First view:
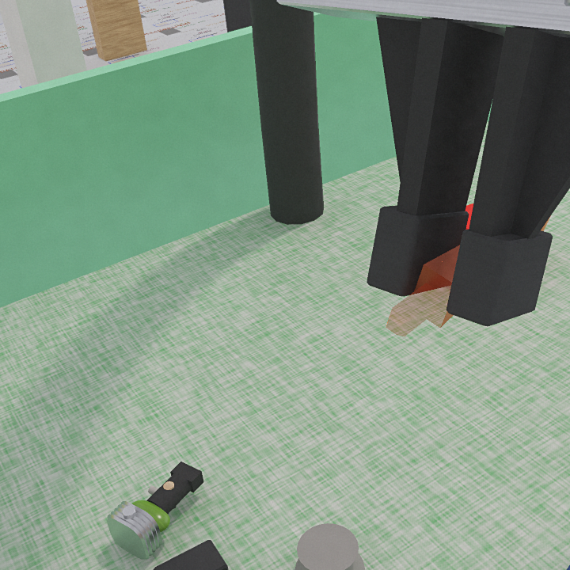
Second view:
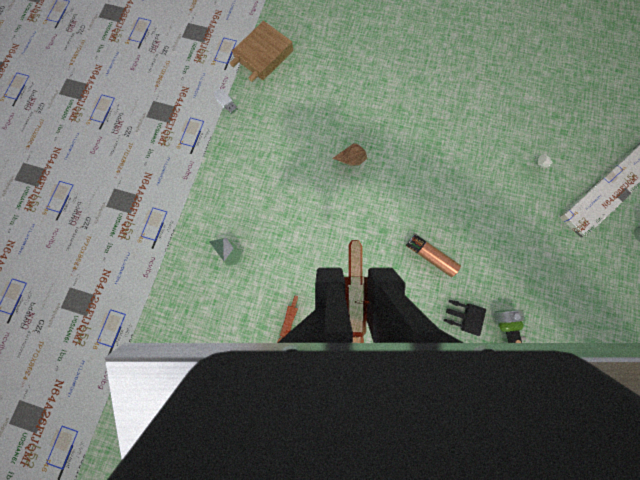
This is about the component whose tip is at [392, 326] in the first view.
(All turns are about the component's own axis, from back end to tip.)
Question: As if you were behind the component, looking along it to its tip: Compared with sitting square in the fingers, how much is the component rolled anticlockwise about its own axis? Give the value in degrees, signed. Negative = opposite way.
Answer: 17
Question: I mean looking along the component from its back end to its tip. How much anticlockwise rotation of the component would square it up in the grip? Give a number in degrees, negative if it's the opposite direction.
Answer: -17
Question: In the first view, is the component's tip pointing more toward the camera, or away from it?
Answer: toward
